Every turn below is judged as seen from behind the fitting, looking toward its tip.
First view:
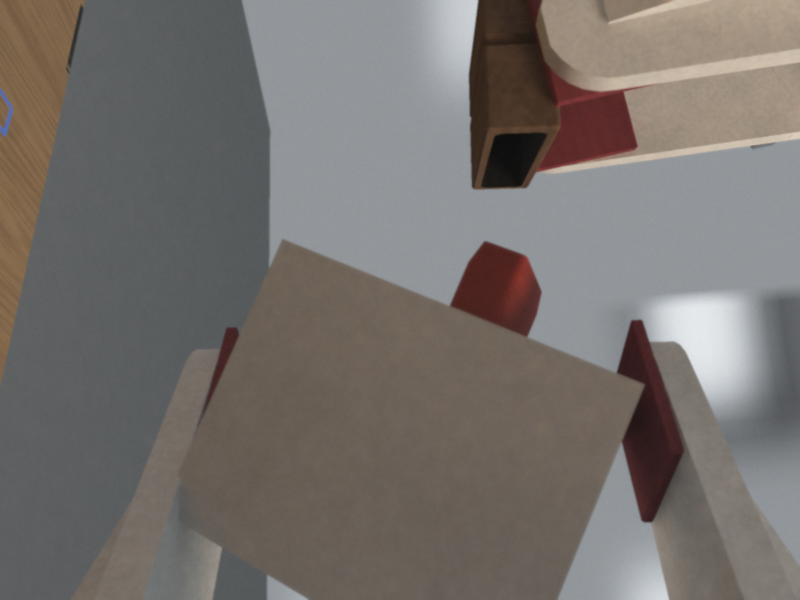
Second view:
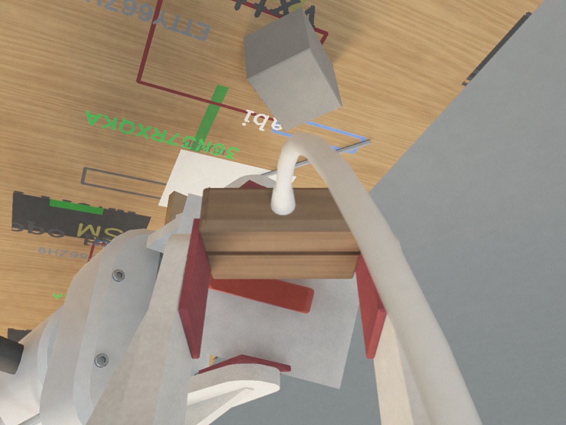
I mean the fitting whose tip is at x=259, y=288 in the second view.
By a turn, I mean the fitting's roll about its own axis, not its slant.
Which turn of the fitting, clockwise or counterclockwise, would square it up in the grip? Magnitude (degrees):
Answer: Clockwise, 14.5 deg
